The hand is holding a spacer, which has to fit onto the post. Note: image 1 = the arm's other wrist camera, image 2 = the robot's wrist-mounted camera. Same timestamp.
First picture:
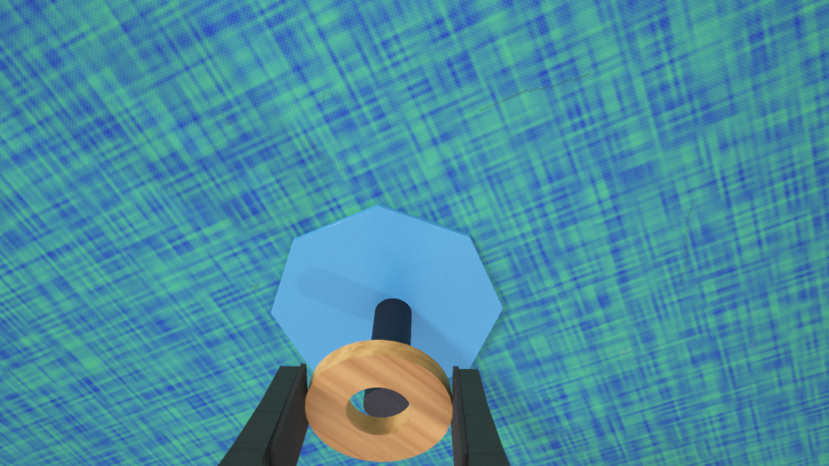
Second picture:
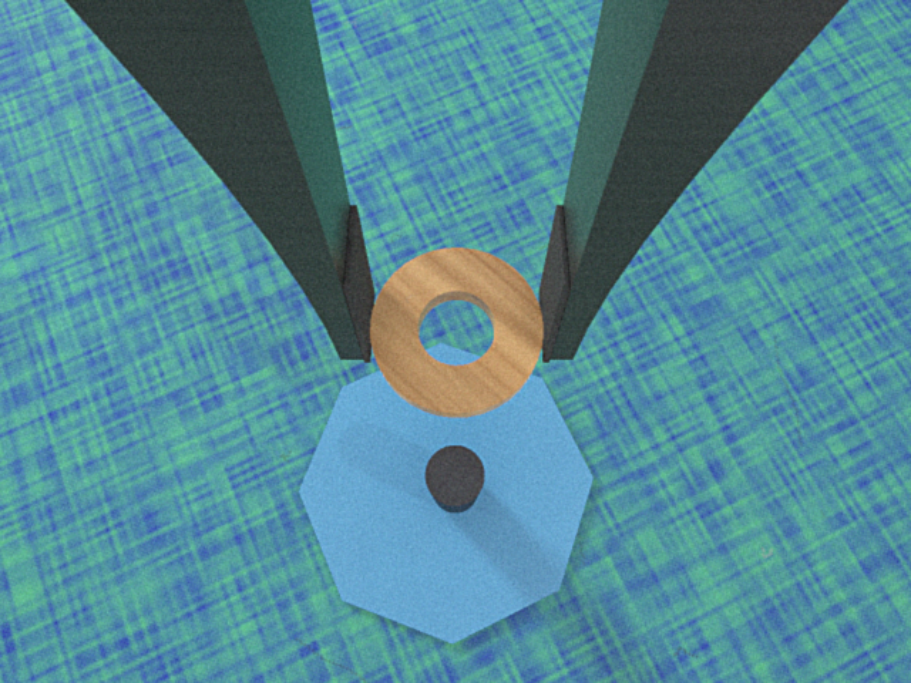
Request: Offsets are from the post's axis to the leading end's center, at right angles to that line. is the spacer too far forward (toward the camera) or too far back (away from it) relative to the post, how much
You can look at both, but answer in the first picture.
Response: too far forward, 27 mm
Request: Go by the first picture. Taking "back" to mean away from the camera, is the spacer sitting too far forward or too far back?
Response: too far forward
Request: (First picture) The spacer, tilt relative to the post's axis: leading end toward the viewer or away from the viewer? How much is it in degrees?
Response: 0.0°
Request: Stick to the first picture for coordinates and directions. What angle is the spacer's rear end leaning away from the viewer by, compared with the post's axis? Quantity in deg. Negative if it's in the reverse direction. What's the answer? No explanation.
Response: 0.0
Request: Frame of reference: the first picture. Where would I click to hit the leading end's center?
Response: (380, 394)
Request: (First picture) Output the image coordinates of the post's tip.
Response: (385, 405)
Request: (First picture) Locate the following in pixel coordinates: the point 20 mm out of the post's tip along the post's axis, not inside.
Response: (381, 460)
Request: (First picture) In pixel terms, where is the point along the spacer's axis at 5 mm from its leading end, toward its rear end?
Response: (378, 410)
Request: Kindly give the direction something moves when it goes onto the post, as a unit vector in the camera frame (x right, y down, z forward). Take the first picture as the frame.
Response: [0.02, -0.49, 0.87]
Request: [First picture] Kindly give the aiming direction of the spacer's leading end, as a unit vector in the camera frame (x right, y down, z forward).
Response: [0.02, -0.49, 0.87]
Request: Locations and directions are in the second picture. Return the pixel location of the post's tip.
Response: (454, 475)
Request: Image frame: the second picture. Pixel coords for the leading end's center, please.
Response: (456, 335)
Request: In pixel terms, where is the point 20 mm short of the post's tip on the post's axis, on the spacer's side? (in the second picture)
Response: (454, 466)
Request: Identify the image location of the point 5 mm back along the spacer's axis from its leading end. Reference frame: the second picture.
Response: (456, 328)
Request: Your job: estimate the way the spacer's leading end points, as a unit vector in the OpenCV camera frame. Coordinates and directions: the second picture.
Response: [0.00, 0.28, 0.96]
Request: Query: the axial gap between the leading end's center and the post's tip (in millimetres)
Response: 22 mm
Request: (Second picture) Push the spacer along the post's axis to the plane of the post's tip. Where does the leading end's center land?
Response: (456, 361)
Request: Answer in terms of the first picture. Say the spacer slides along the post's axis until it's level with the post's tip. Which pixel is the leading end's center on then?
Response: (385, 335)
